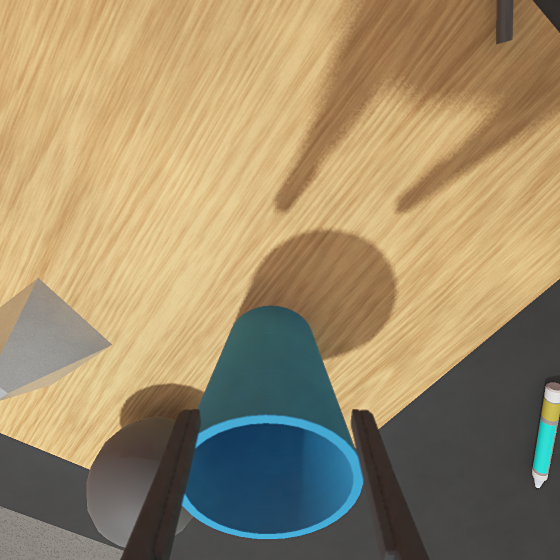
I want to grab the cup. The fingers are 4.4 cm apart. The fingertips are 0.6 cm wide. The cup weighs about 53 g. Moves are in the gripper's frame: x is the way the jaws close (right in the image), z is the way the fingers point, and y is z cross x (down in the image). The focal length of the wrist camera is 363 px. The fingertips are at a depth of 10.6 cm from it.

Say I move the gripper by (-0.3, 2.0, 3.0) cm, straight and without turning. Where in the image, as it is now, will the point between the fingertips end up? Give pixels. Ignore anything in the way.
(269, 393)

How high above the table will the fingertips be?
6.2 cm

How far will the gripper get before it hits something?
About 2.2 cm
